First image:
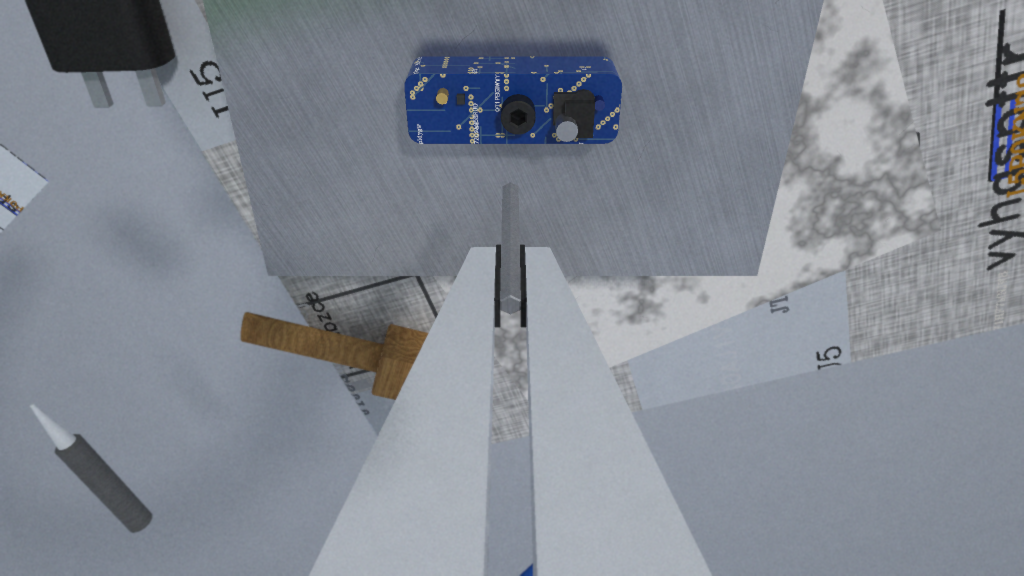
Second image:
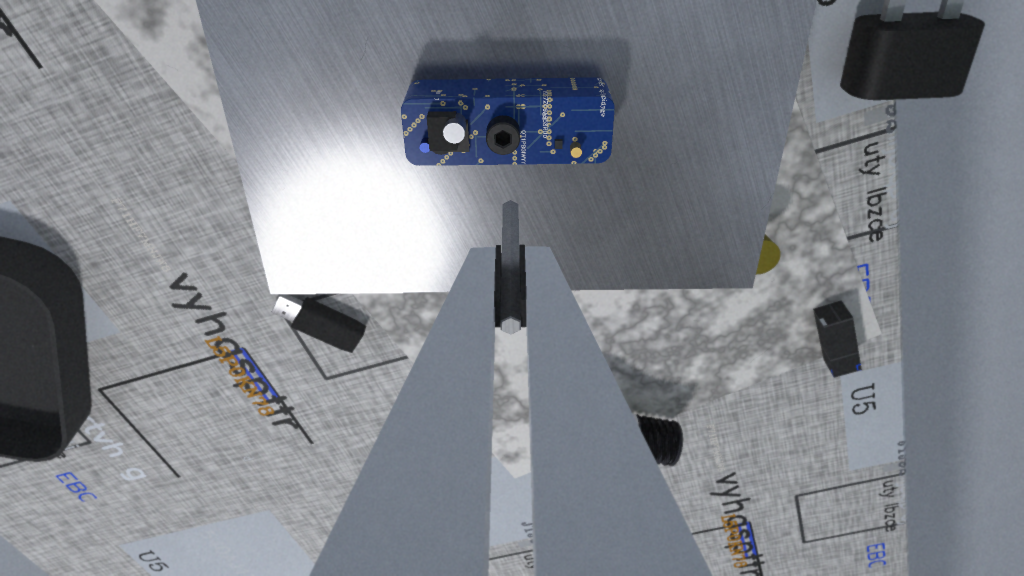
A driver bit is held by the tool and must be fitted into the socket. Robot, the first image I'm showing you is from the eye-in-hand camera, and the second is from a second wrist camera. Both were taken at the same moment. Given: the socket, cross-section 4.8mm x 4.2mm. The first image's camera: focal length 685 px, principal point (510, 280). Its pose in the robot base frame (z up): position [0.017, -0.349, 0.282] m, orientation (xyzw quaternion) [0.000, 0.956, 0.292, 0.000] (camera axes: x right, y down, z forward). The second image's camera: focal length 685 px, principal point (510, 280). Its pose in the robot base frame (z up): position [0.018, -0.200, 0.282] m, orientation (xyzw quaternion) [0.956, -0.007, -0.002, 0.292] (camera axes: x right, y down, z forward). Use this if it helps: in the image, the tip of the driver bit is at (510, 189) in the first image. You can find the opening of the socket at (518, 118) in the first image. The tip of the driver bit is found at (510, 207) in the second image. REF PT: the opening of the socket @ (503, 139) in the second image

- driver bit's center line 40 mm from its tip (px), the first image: (510, 286)
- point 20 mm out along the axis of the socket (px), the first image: (518, 146)
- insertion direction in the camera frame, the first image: [0.00, -0.56, 0.83]
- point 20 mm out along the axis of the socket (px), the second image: (502, 168)
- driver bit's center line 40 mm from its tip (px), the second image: (510, 306)
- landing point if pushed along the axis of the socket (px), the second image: (510, 136)
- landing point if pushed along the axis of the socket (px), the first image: (510, 121)
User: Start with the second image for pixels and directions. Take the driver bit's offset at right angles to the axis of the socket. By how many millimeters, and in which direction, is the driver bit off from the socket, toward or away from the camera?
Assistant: 1 mm toward the camera
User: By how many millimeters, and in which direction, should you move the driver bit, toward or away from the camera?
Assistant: 1 mm away from the camera
